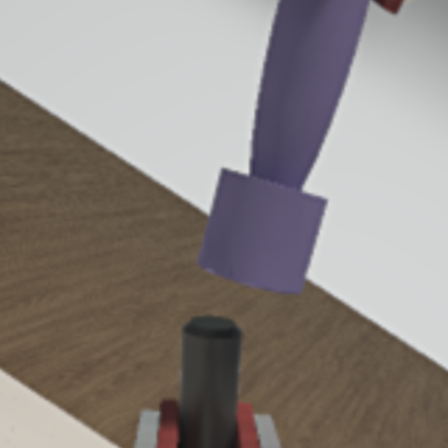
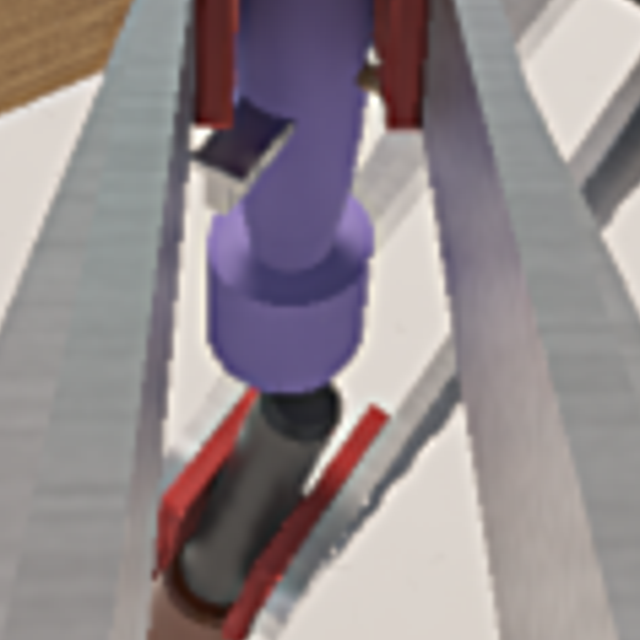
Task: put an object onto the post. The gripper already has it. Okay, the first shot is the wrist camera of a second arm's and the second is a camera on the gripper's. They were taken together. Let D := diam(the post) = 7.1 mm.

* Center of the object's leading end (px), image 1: (249, 278)
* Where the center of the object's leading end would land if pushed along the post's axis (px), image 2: (267, 366)
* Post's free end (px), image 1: (212, 322)
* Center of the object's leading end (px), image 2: (285, 326)

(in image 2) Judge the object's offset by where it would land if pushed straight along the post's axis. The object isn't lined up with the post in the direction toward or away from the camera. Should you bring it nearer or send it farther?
Nearer

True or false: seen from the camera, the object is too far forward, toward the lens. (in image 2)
False

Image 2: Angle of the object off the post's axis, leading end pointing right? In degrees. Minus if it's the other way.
12

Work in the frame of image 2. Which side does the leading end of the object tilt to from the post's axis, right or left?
Right

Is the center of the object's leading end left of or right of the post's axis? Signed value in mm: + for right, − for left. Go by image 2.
-3.7

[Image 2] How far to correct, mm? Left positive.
-3.7 mm
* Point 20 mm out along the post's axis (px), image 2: (379, 243)
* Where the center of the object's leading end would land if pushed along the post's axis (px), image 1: (246, 325)
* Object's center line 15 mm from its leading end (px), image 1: (285, 145)
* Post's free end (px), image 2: (304, 396)

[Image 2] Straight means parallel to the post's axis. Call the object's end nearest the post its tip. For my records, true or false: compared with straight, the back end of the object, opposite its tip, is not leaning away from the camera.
True

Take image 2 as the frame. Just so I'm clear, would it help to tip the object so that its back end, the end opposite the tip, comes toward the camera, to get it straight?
No
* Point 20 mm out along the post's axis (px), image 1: (223, 141)
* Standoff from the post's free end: 5.4 mm
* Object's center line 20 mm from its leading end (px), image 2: (296, 155)

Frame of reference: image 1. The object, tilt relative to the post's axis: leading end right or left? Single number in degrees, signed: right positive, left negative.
-11
